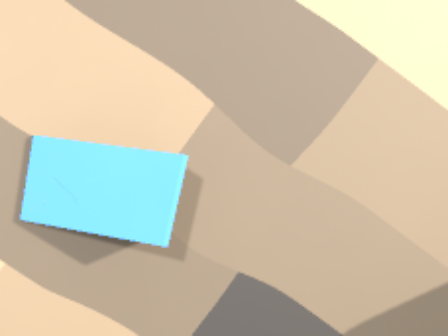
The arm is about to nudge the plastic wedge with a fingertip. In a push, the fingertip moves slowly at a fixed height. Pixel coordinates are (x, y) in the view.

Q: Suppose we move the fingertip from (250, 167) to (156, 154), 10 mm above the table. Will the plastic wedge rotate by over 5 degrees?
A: Yes.
